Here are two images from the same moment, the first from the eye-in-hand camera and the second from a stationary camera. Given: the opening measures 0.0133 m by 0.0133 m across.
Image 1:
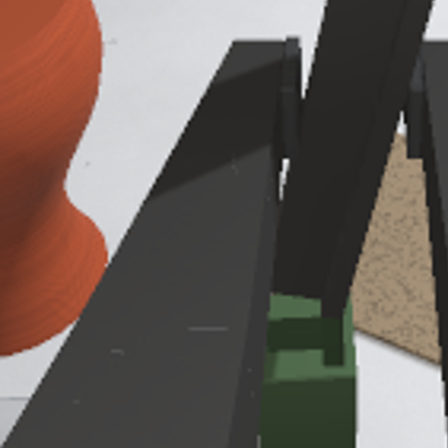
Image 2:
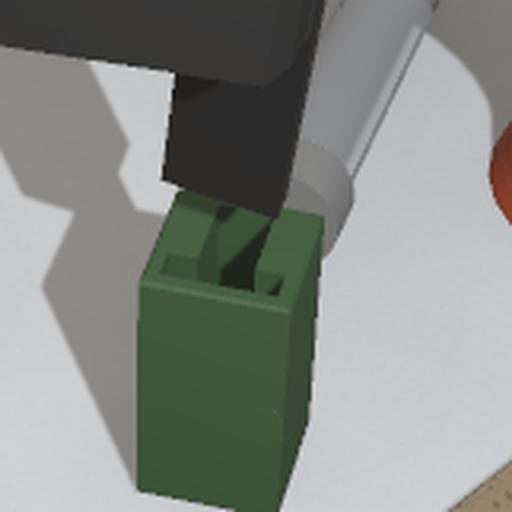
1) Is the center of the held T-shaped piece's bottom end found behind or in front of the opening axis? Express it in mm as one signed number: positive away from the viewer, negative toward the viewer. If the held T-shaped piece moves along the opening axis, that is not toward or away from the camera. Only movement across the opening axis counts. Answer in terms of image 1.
0.1

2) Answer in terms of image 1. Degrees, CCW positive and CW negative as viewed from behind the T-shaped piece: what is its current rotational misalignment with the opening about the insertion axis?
-4°

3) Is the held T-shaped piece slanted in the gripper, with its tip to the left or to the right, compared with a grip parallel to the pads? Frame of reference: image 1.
left

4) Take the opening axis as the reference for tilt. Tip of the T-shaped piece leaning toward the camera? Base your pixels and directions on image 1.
Yes

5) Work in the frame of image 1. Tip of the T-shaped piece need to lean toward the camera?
No

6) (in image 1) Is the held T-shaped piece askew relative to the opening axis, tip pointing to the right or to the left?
left
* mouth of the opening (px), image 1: (304, 333)
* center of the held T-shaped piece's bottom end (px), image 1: (302, 287)
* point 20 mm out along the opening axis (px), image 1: (301, 256)
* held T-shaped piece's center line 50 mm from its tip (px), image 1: (369, 26)
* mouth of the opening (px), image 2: (233, 247)
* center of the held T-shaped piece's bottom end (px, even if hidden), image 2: (237, 159)
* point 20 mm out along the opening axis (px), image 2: (239, 102)
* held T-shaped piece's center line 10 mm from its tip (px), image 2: (247, 101)
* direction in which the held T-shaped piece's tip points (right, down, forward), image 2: [-0.12, 0.52, 0.84]
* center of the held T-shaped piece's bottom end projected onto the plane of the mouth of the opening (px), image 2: (234, 246)
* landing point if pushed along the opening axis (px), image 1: (303, 333)
